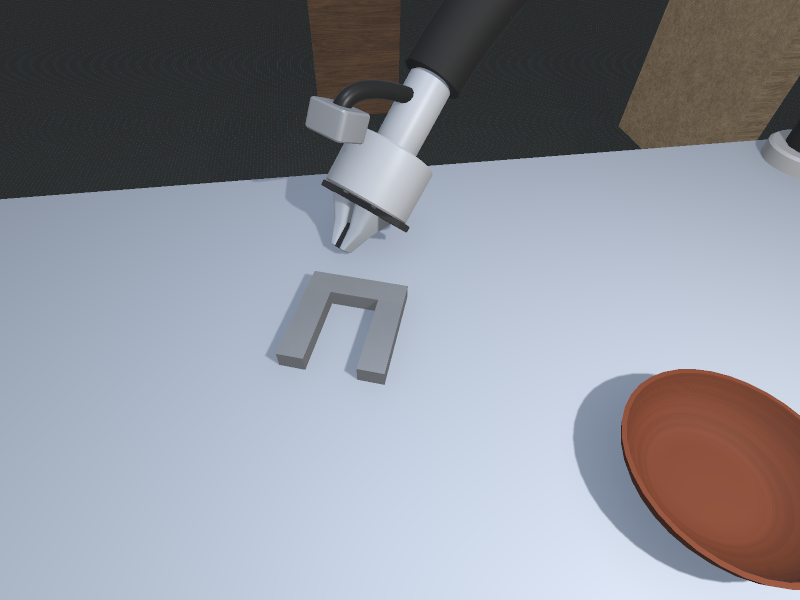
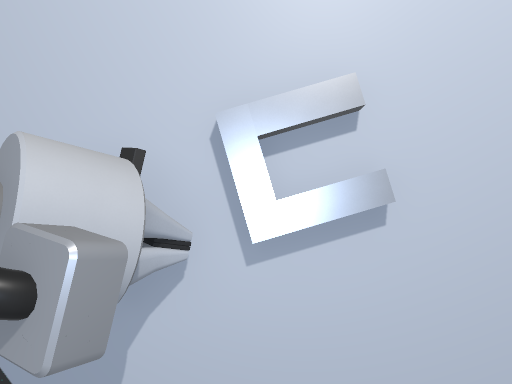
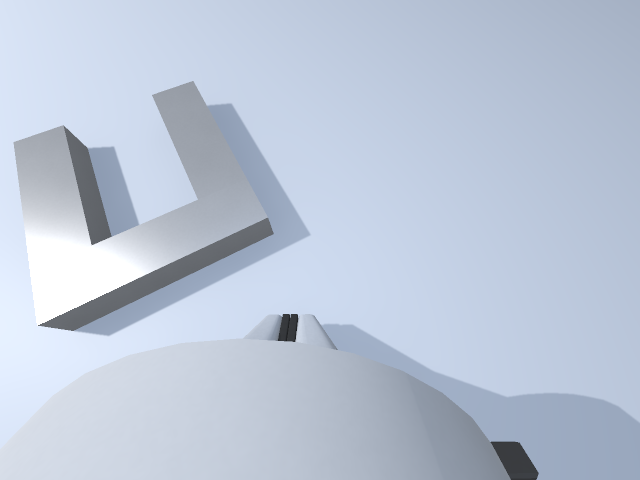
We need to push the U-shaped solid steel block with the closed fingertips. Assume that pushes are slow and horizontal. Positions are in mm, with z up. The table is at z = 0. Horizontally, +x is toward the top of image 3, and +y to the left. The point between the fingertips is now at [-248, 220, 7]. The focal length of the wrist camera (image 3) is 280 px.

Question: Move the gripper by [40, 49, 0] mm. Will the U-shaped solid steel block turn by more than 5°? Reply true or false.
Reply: false

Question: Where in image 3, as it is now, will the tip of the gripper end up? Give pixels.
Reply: [173, 225]
